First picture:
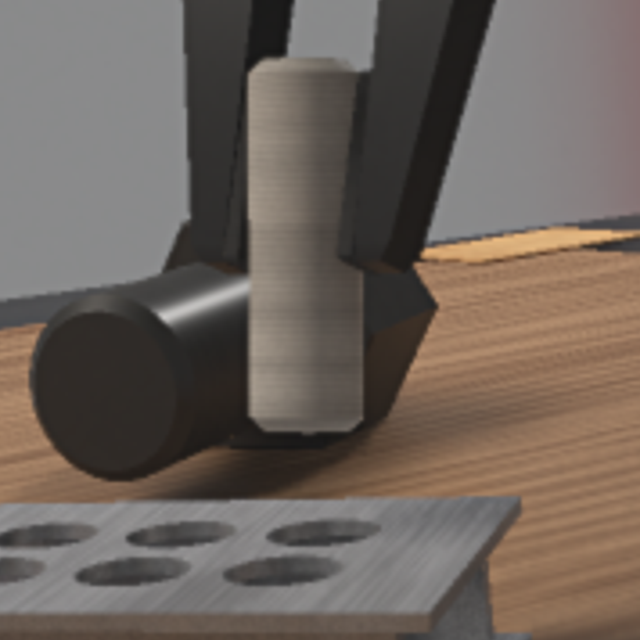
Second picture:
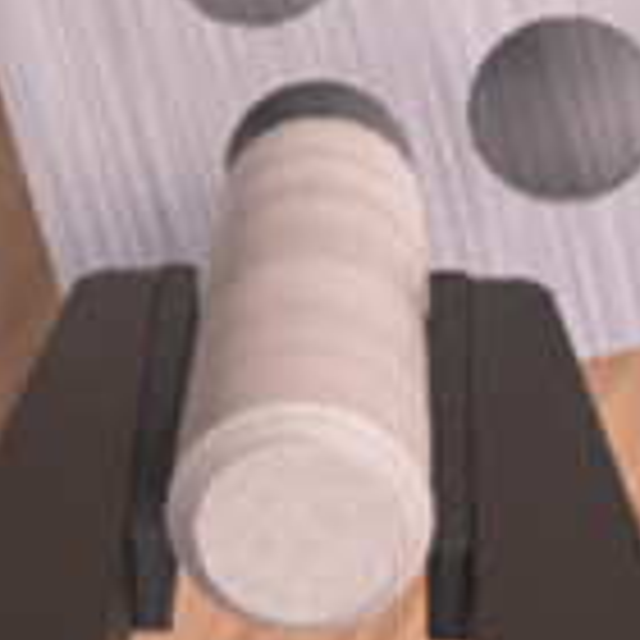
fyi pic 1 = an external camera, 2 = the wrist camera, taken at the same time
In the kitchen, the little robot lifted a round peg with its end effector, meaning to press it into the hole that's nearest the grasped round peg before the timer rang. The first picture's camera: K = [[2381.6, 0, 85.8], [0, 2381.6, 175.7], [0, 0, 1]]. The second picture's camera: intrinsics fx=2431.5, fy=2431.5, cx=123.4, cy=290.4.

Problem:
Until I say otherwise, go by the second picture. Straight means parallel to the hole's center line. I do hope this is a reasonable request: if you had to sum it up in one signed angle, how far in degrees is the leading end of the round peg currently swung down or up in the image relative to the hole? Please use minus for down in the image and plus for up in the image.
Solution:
+8°
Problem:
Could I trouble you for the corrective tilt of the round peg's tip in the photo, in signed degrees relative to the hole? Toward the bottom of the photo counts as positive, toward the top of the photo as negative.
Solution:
+8°
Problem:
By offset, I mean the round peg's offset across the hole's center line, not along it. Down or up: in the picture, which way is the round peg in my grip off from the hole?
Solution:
up
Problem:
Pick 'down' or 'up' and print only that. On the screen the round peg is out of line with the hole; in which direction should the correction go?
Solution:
down
